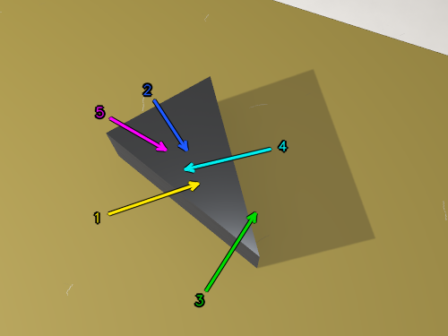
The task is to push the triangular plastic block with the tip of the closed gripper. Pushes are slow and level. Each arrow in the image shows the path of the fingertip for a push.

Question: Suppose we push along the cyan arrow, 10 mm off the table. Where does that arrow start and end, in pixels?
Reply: From (270, 149) to (185, 169)

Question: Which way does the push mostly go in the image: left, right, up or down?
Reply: left

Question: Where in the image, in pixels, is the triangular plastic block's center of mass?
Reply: (192, 162)

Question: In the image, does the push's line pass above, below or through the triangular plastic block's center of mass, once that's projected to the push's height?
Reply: Through it

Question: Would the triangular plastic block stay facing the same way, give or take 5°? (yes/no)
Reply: yes
